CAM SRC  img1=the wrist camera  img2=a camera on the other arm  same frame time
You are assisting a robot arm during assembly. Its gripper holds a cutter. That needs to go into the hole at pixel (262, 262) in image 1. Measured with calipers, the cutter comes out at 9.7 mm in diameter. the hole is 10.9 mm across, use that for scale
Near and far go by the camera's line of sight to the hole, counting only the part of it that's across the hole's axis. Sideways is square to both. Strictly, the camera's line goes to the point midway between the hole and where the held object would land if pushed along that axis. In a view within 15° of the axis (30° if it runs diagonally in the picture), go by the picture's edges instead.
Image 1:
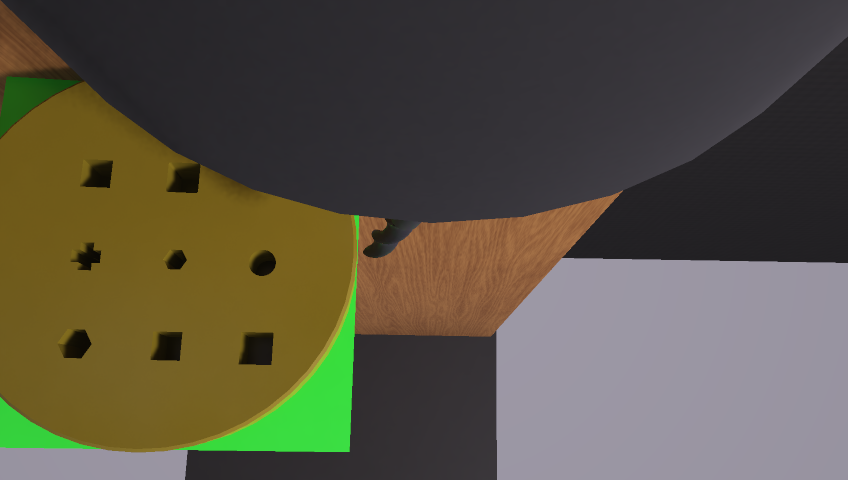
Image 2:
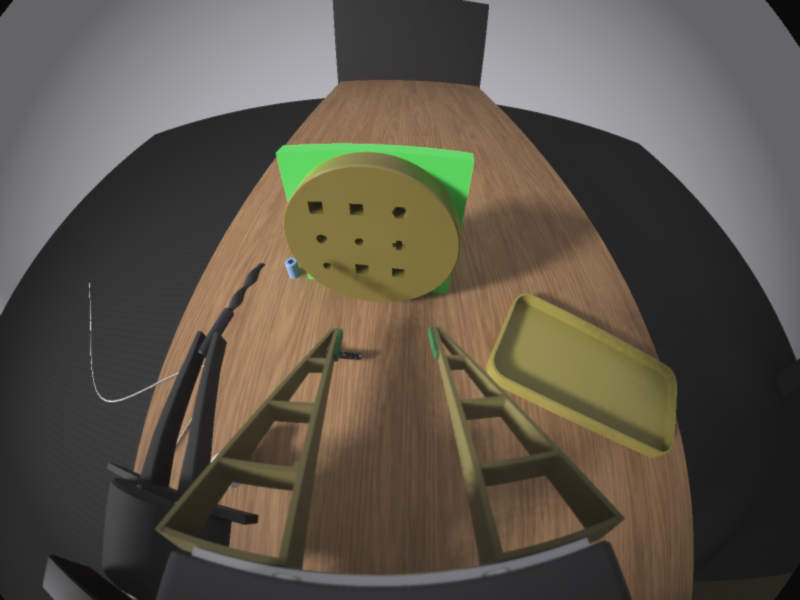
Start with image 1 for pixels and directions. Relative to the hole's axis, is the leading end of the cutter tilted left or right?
Left
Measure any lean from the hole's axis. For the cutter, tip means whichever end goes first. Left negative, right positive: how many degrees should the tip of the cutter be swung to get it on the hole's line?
7.8°
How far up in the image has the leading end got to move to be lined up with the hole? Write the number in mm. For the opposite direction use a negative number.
1
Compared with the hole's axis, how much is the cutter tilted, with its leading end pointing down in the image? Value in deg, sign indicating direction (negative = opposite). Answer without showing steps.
-0.7
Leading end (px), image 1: (375, 249)
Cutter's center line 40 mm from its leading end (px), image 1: (397, 224)
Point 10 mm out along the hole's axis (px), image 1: (259, 258)
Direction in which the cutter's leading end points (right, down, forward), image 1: [-0.24, 0.21, 0.95]
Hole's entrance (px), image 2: (321, 239)
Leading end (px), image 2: (261, 264)
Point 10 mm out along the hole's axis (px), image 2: (318, 246)
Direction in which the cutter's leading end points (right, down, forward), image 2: [0.28, -0.76, 0.58]
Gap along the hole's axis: 37 mm
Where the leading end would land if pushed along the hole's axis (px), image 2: (277, 236)
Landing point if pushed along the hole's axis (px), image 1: (372, 268)
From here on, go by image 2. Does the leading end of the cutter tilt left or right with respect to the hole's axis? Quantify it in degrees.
Right, 6.9°
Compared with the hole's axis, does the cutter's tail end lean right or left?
Left
